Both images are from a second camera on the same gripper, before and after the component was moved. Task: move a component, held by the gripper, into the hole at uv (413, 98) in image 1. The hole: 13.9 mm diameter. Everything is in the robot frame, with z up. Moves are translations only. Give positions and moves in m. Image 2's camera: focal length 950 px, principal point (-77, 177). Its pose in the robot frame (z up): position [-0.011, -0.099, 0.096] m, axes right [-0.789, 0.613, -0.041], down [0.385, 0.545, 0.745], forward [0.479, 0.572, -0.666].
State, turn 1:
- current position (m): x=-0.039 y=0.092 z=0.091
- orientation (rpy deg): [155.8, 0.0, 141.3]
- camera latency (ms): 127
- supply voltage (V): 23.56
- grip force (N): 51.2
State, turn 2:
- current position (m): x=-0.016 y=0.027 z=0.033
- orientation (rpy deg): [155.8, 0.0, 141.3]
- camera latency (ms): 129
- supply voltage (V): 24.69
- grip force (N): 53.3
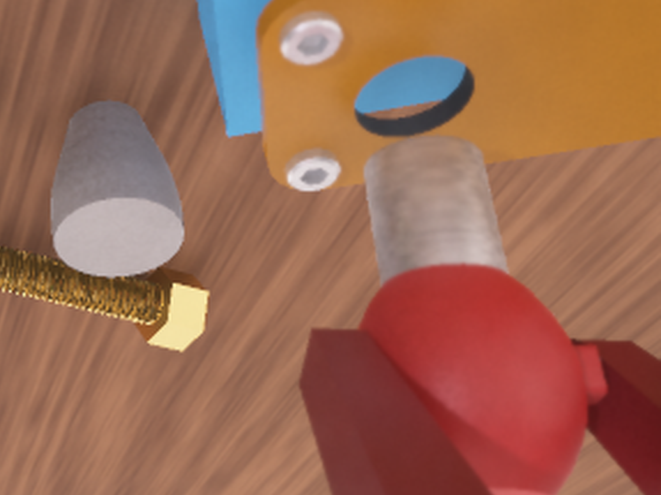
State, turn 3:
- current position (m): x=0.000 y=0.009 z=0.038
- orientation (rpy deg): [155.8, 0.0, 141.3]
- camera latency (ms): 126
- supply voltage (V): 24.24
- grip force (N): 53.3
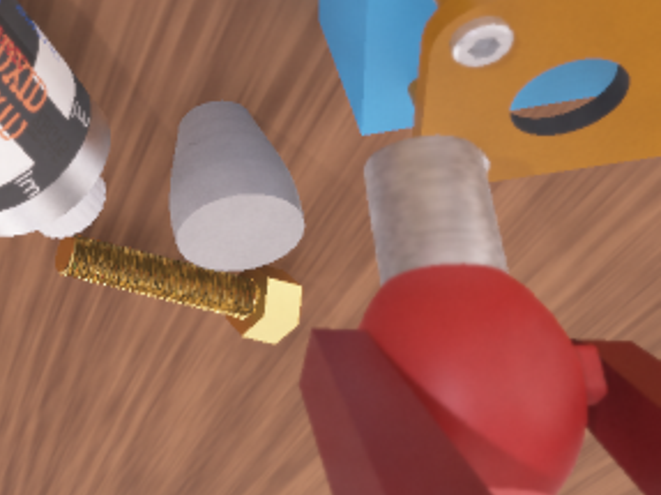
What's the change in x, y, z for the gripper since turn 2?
x=0.016 y=-0.018 z=0.005
